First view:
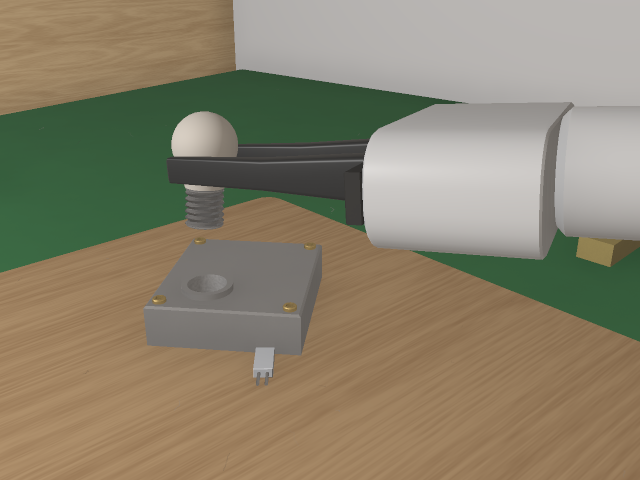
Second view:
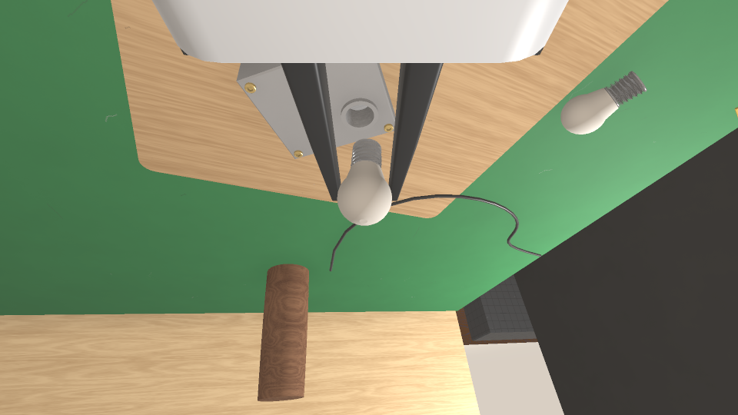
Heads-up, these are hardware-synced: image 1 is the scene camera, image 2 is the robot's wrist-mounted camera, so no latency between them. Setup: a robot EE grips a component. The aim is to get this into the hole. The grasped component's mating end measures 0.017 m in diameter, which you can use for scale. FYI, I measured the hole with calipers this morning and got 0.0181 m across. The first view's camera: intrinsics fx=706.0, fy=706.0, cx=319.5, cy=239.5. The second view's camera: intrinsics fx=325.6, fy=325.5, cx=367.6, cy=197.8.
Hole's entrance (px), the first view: (207, 283)
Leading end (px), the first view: (204, 224)
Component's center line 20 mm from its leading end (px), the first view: (204, 179)
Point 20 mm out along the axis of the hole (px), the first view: (204, 242)
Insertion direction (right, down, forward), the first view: [0.00, 0.92, 0.39]
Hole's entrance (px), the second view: (359, 116)
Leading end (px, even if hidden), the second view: (367, 148)
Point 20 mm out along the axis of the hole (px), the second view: (362, 139)
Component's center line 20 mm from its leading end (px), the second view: (365, 175)
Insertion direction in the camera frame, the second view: [-0.09, -0.81, 0.57]
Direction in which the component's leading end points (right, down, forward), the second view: [0.03, -0.81, 0.58]
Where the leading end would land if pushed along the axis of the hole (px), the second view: (363, 113)
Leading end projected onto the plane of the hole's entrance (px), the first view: (208, 285)

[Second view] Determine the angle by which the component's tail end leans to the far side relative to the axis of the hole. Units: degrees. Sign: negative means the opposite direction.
-1

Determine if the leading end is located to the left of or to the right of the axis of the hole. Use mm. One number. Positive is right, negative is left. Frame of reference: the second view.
2.2

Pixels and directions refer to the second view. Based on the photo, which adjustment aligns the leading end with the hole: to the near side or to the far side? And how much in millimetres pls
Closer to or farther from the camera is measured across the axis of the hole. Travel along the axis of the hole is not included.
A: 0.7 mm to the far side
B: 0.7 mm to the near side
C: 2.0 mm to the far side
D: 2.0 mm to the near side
C

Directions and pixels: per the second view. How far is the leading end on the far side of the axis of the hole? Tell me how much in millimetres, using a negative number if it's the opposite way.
-2.0

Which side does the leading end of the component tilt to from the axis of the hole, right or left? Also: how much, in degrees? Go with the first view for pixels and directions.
4° left

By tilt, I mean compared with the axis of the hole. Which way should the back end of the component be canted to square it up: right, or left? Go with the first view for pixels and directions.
It should be canted left.
